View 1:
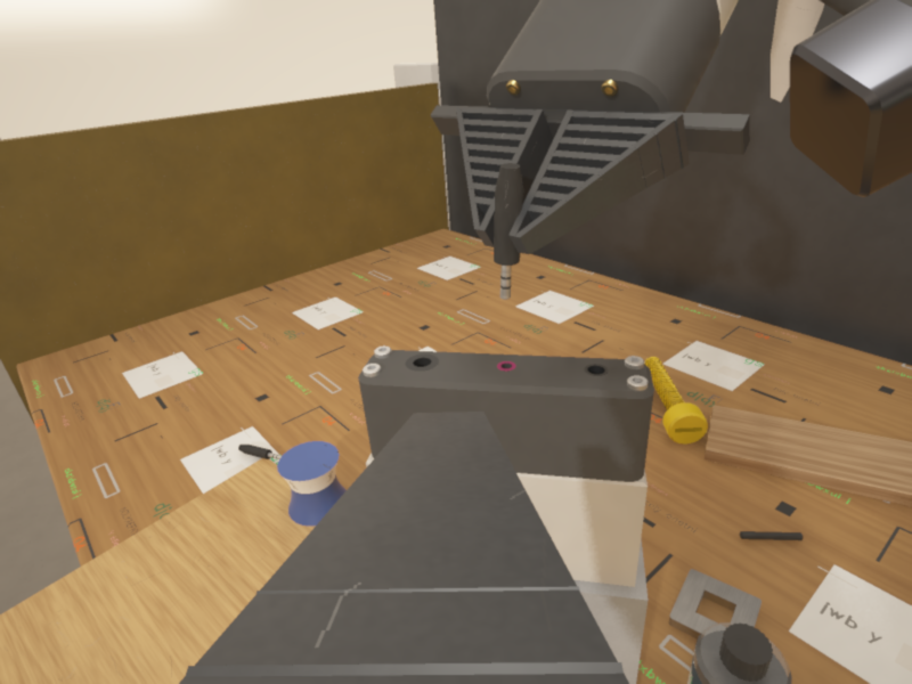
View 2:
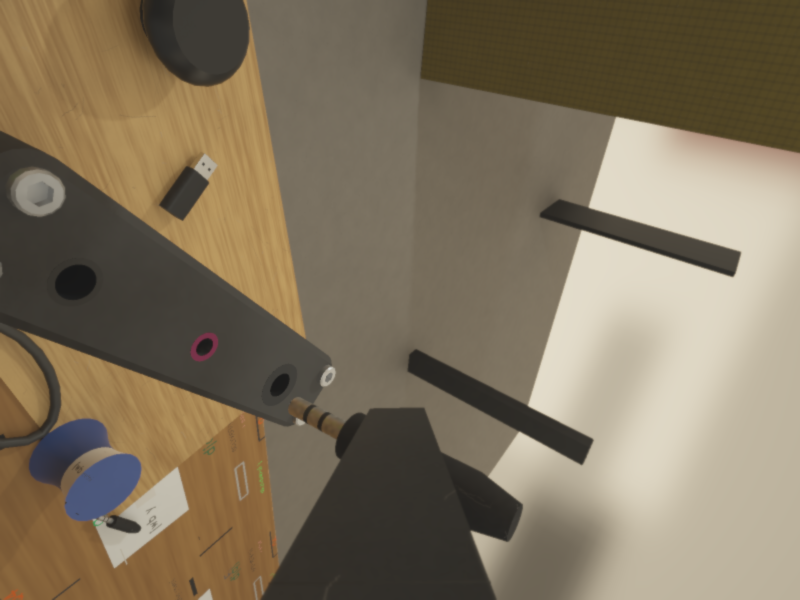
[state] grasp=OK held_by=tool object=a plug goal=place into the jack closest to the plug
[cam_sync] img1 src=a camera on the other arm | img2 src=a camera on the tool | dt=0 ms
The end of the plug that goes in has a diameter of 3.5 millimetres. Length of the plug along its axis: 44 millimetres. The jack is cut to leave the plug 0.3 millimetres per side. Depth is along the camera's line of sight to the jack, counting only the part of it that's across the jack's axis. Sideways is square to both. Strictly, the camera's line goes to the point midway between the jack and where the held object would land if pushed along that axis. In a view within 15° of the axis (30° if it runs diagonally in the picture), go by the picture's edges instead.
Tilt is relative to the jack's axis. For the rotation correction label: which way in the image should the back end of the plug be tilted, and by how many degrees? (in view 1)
Left, 3°
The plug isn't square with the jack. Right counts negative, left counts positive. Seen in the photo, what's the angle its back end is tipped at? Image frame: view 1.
-3°
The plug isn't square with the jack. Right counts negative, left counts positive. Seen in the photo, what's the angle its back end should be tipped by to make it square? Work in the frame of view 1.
3°
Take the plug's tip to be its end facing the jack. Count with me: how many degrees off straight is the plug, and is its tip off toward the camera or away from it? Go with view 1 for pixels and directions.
5 degrees, away from the camera.
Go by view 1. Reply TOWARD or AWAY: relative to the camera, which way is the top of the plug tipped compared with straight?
TOWARD
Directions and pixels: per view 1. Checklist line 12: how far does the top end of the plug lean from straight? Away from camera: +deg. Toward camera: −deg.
-5°
